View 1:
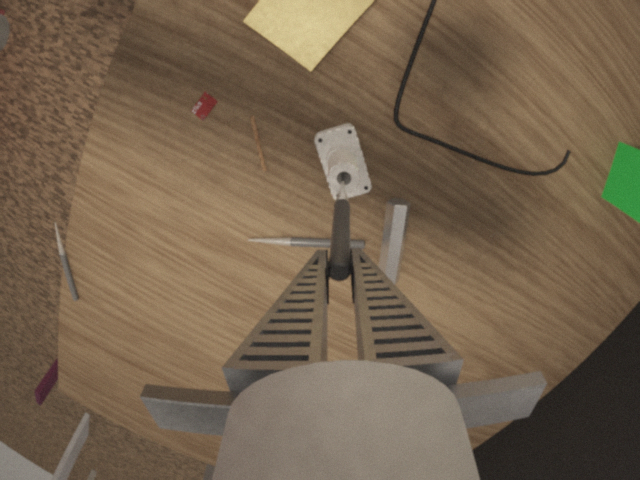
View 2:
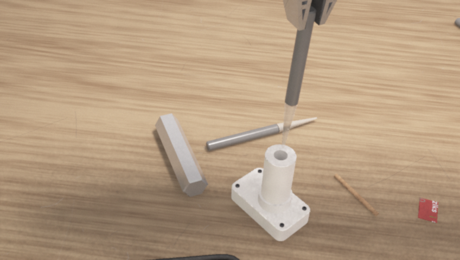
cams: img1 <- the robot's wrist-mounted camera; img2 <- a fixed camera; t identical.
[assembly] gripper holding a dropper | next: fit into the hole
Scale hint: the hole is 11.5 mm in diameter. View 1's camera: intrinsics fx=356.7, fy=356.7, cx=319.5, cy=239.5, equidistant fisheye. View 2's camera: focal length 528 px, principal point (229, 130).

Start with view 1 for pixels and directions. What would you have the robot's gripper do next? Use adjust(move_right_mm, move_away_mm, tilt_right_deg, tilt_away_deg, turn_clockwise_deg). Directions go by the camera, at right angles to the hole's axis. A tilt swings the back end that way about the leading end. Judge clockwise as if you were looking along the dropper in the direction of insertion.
adjust(1.3, -0.2, 2, 0, 0)
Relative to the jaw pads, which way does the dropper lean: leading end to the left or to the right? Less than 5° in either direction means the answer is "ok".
ok
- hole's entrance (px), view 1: (344, 178)
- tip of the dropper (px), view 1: (342, 182)
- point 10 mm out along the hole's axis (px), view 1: (344, 182)
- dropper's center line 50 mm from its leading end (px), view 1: (341, 207)
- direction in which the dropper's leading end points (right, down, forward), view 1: [0.07, -0.47, 0.88]
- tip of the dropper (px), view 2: (282, 147)
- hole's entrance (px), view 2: (280, 155)
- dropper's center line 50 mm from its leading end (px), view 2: (292, 98)
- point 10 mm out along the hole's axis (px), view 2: (281, 146)
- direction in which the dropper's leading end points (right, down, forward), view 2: [-0.06, 0.74, 0.67]
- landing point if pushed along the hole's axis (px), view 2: (281, 154)
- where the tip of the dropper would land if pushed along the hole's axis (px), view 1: (342, 178)
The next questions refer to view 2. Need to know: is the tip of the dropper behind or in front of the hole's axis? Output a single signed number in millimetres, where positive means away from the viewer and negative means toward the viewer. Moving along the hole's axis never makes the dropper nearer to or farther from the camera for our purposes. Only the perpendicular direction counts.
1
